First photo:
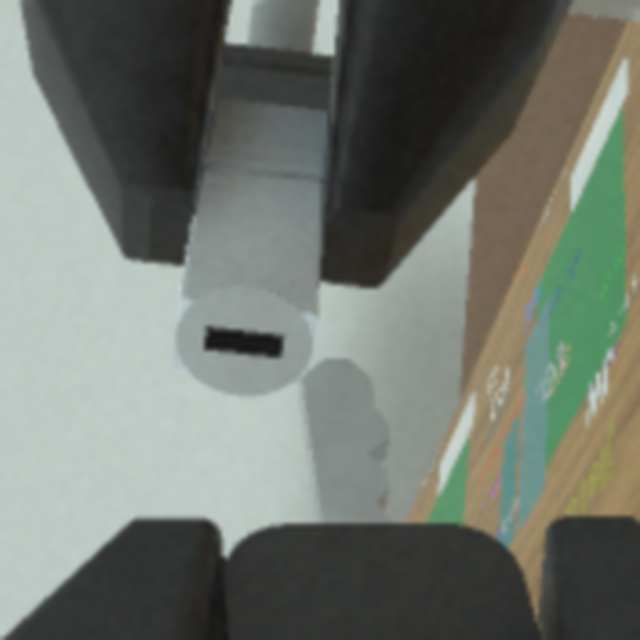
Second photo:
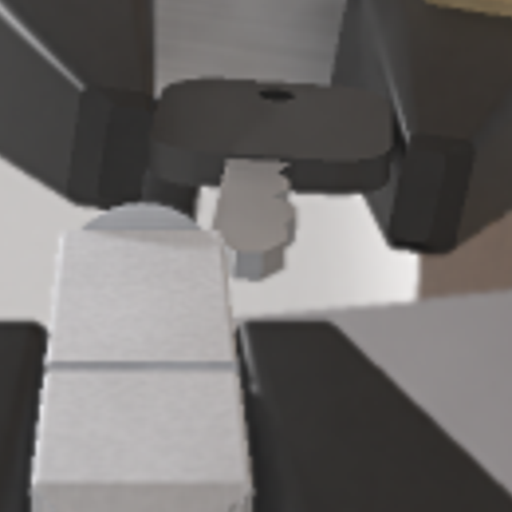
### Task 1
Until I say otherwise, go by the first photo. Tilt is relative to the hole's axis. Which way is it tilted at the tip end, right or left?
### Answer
left

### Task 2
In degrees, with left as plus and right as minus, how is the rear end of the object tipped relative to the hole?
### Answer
-7°

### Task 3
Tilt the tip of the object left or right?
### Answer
Right

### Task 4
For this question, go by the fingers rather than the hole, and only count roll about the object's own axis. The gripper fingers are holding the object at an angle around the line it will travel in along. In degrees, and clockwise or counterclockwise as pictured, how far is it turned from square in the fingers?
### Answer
7 degrees, clockwise

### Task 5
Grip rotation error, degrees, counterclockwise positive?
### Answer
-7°

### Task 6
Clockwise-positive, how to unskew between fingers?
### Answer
-7°

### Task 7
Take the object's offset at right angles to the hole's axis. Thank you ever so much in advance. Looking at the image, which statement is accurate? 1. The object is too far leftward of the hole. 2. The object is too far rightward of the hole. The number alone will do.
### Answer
2
